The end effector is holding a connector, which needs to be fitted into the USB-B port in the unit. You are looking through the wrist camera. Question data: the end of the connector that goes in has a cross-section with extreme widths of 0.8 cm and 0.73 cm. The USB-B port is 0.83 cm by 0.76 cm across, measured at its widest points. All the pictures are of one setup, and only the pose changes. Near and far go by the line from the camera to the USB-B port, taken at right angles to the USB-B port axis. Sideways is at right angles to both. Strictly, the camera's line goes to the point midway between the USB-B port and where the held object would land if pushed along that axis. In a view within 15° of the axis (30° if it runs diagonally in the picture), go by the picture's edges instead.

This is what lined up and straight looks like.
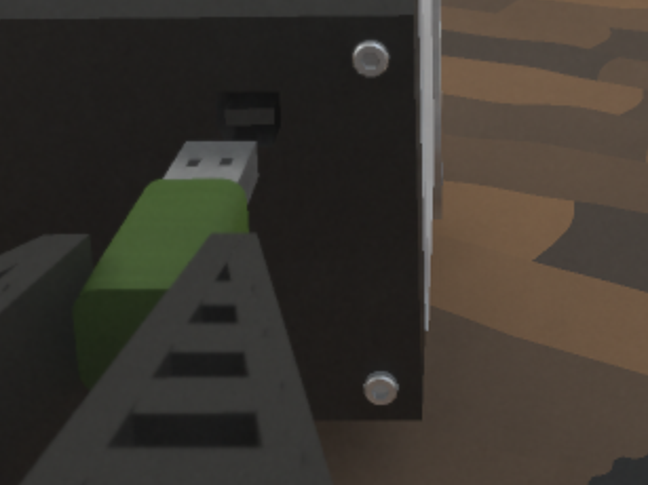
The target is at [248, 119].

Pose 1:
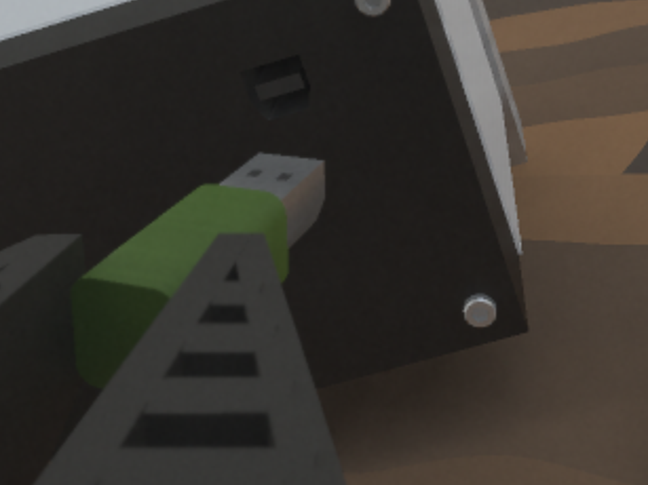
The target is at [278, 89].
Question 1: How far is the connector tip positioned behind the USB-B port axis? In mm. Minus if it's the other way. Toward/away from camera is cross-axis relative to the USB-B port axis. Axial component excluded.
1.5

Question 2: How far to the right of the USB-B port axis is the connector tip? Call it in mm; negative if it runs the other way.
6.0
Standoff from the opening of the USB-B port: 21.1 mm

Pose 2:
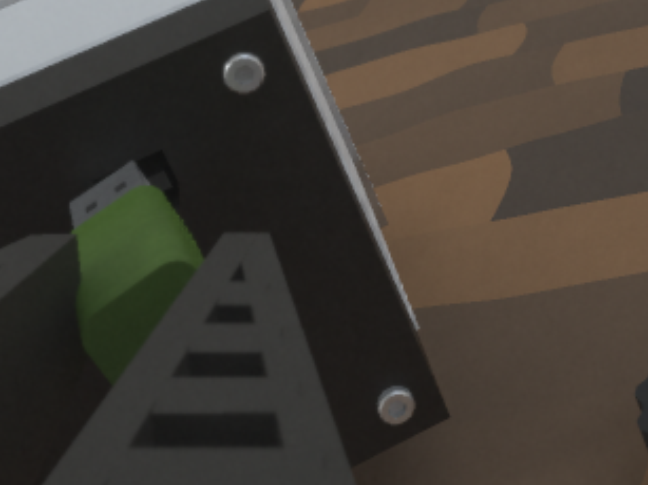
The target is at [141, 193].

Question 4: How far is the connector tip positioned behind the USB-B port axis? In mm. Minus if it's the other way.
1.3

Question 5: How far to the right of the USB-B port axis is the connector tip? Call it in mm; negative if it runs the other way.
-2.2

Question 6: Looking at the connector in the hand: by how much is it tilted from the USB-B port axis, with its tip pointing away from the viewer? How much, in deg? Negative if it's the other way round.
6
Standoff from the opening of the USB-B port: 0.9 mm

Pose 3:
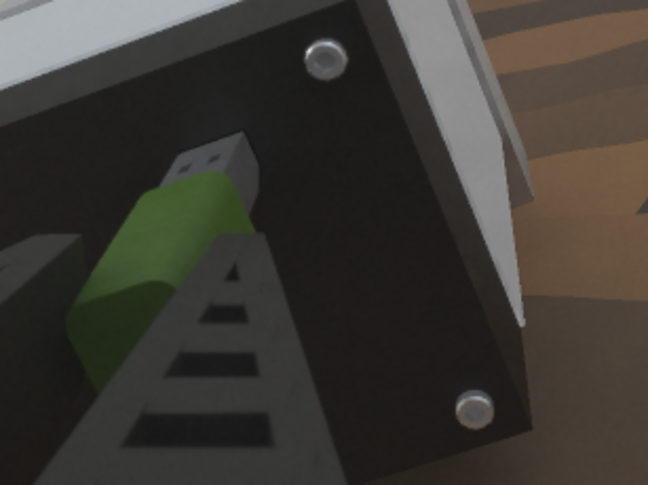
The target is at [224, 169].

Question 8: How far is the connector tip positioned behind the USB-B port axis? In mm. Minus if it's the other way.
0.0

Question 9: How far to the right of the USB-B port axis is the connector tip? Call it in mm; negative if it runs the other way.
0.0

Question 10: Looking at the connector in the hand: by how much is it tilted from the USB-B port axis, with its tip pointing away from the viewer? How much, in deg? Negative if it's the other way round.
0
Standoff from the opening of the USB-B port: 0.2 mm

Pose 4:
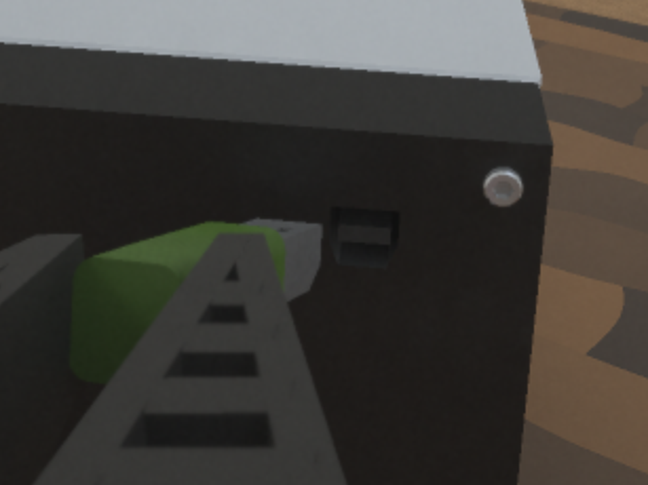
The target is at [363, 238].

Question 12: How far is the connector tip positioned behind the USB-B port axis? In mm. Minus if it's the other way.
0.0

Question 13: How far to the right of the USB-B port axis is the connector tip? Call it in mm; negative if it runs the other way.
-8.1

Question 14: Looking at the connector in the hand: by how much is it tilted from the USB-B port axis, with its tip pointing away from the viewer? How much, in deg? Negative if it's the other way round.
16
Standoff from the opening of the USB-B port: 7.0 mm

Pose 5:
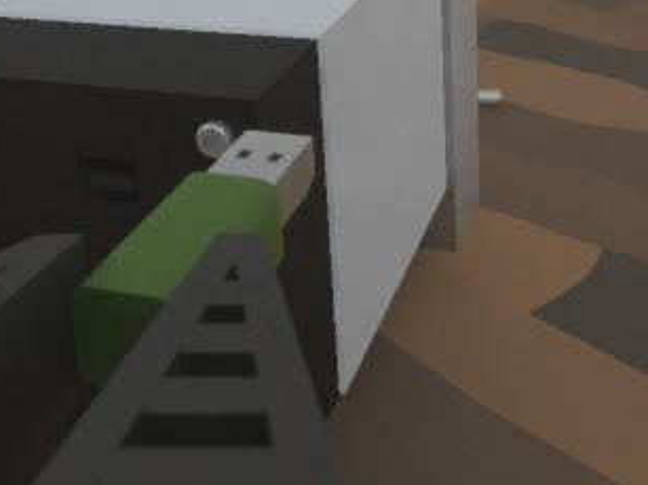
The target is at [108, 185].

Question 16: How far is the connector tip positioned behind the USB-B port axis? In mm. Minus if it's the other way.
-25.9

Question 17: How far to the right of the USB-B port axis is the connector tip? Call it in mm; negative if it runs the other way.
12.8

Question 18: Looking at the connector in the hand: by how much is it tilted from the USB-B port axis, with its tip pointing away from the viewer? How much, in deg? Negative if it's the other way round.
0
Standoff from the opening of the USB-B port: 6.1 mm

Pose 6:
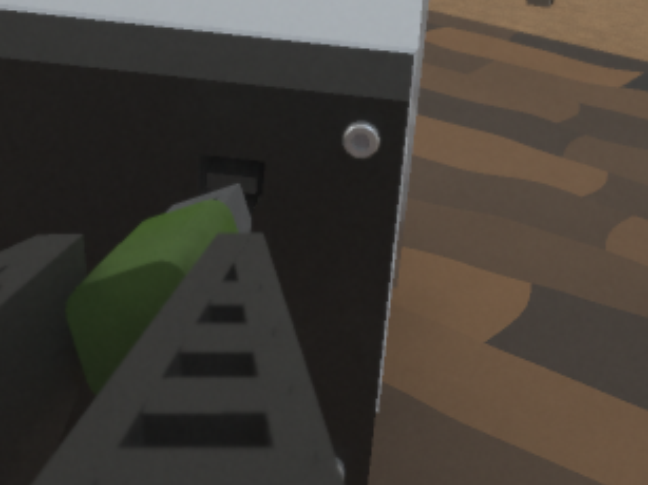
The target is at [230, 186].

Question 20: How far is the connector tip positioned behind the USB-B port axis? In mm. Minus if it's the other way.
-1.4

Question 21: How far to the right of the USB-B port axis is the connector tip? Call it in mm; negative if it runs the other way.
0.5

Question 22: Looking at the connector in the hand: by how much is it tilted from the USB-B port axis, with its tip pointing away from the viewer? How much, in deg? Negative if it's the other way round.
10
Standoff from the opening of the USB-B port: 12.6 mm

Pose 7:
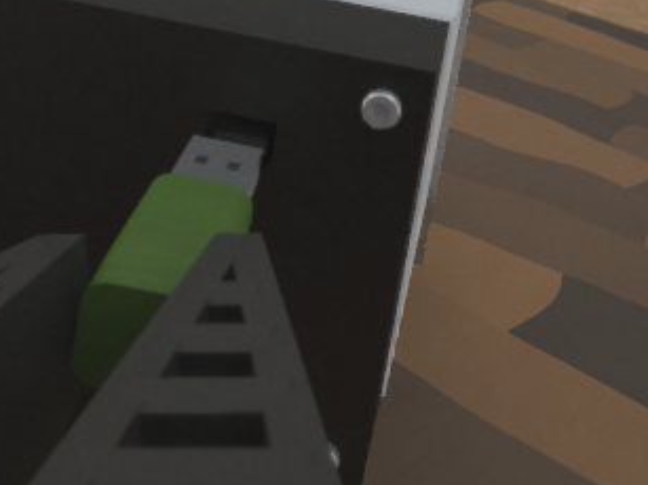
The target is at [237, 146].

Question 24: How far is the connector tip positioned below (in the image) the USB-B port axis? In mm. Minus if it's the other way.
1.2

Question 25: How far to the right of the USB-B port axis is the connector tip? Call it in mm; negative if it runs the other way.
-0.5

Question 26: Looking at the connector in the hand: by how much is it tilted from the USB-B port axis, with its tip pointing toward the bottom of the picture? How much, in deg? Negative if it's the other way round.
-1
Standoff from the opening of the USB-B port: 4.1 mm
